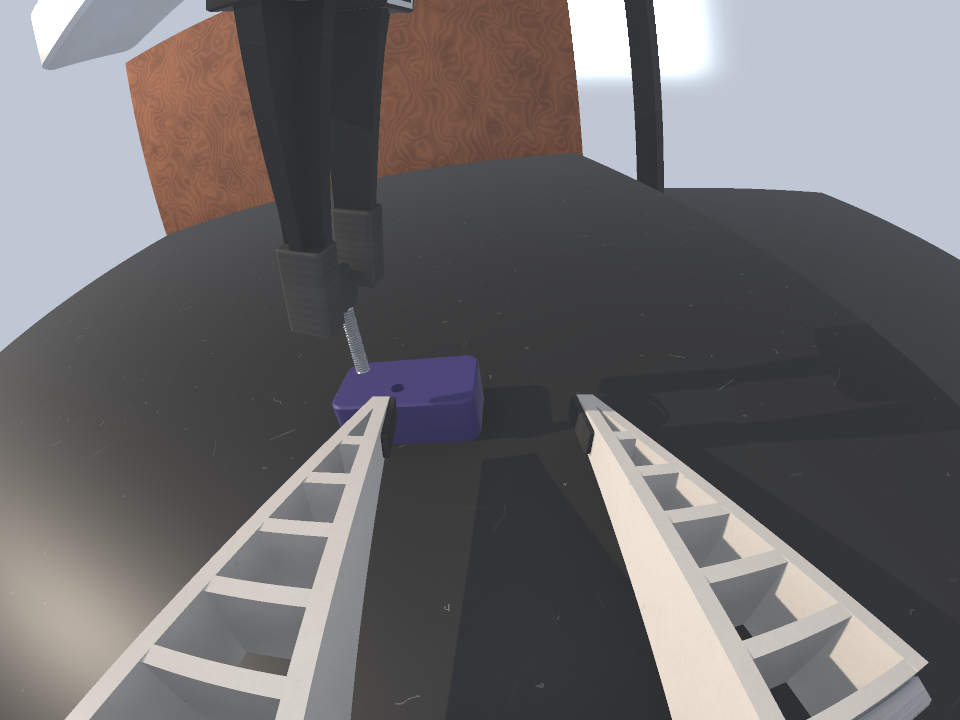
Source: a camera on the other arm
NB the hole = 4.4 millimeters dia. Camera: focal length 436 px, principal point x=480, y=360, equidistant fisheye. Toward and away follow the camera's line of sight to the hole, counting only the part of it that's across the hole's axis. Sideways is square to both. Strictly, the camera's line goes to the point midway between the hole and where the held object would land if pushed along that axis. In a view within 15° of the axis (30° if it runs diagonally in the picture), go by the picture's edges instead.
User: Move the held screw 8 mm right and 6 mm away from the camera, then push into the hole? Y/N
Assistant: No. Tilt the held screw's upper end 13 degrees towards the camera, pivoting on its tip. Then make that move, and guide it straight in.

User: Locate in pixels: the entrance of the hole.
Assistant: x=397, y=387

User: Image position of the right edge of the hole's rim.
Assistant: x=404, y=385

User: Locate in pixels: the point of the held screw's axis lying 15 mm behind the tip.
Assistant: x=348, y=319

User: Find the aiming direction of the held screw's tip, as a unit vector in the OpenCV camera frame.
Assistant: [0.19, 0.93, 0.33]

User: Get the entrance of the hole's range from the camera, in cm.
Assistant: 13.3 cm

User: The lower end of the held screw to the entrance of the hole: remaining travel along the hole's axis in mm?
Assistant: 12 mm

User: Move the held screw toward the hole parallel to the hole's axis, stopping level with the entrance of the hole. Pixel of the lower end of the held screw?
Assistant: x=374, y=406
